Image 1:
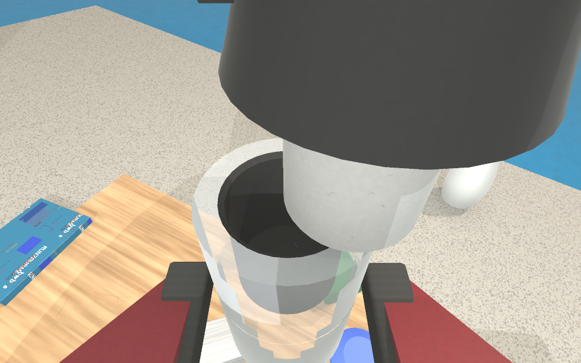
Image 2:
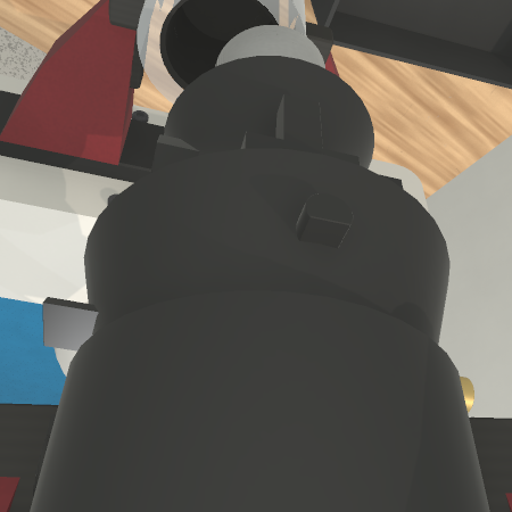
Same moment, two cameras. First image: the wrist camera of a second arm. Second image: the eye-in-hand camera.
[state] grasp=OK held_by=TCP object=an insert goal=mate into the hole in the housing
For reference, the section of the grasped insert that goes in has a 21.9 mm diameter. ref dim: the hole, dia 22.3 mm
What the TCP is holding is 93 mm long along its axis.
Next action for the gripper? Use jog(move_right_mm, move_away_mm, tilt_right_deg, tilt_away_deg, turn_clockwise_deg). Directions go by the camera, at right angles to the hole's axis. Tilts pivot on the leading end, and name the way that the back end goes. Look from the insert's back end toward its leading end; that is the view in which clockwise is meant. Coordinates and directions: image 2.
jog(-9.8, -3.5, 0, 0, 0)
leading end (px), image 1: (348, 198)
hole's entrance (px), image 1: (287, 196)
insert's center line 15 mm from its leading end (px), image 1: (364, 124)
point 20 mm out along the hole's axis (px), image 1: (287, 94)
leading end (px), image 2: (270, 74)
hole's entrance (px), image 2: (221, 50)
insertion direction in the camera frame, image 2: [0.03, -0.75, 0.66]
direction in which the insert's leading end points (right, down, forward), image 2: [0.03, -0.75, 0.66]
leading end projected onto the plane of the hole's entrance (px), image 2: (270, 70)
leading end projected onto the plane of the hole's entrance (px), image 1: (347, 204)
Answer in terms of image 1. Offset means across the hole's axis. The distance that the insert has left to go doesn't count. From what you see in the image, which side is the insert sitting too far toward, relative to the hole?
The right
